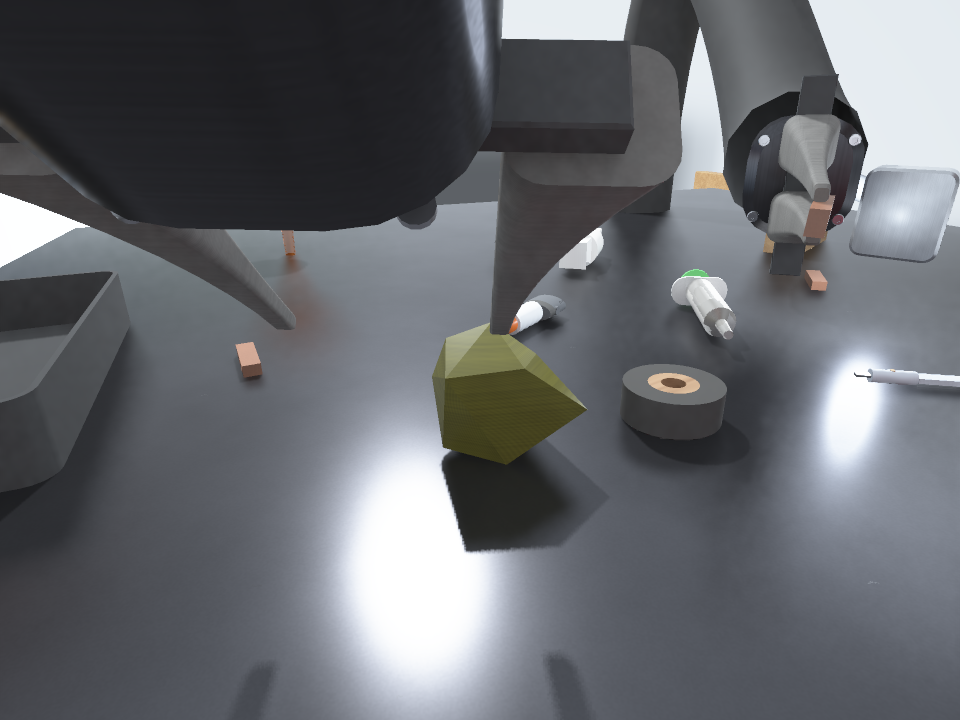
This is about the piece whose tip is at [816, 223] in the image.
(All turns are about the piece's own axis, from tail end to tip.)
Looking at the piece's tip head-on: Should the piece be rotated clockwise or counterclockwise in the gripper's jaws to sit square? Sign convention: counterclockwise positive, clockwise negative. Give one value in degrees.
3.1
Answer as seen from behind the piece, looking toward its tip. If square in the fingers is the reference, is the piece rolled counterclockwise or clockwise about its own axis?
Counterclockwise
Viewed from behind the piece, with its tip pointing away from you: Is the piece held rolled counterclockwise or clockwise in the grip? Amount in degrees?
Counterclockwise, 3.1°
